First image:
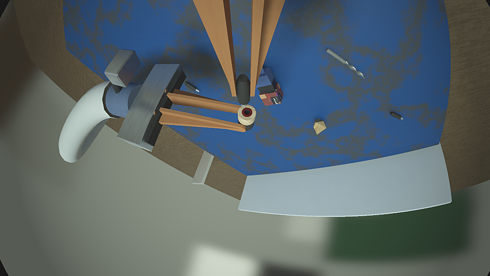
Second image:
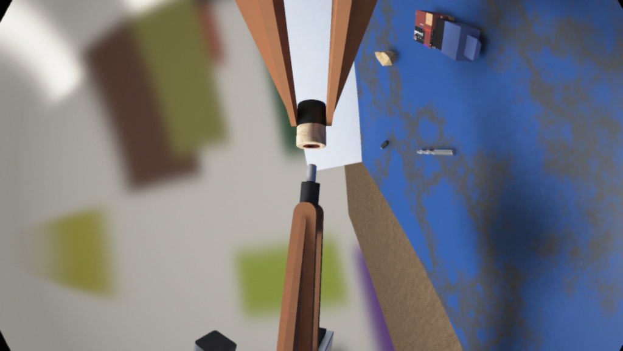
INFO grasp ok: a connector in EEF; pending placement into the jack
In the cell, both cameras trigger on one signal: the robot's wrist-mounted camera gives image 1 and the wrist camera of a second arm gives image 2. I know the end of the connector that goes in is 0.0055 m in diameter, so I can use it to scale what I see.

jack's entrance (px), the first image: x=247, y=112
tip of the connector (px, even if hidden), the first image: x=244, y=104
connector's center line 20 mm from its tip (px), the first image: x=243, y=94
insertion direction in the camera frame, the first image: [-0.05, 0.31, 0.95]
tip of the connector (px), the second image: x=312, y=164
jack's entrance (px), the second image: x=311, y=146
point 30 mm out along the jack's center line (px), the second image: x=311, y=194
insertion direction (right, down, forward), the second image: [0.00, -0.99, 0.11]
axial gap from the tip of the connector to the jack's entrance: 12 mm
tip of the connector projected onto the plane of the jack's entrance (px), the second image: x=312, y=144
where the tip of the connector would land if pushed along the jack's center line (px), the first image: x=243, y=110
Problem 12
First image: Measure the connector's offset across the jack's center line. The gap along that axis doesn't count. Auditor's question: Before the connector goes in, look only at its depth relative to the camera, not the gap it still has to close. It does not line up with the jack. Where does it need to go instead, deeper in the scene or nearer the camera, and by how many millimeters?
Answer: Nearer the camera, 1 mm
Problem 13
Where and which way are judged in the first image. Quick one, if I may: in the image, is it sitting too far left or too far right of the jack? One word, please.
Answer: left
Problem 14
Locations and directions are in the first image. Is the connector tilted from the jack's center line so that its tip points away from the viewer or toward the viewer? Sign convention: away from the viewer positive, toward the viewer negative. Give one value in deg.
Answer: 4
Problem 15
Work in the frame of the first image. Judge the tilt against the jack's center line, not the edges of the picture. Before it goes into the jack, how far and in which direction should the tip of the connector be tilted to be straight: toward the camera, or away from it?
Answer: 4° toward the camera
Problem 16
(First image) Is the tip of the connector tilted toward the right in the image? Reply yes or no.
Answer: yes
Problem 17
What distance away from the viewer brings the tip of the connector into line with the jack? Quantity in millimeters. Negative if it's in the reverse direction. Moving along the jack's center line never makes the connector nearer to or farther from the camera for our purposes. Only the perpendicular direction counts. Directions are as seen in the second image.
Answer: 4
